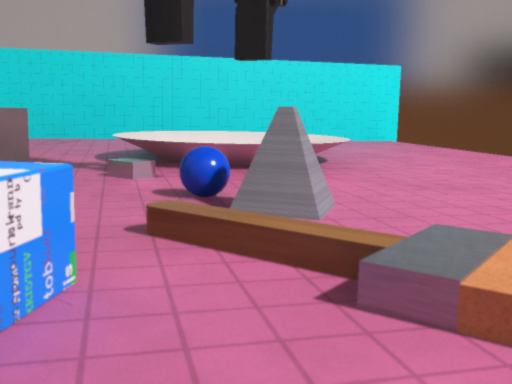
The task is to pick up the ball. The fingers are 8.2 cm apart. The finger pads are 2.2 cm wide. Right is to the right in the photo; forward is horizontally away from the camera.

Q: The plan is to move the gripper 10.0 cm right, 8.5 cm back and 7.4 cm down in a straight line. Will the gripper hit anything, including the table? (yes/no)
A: yes
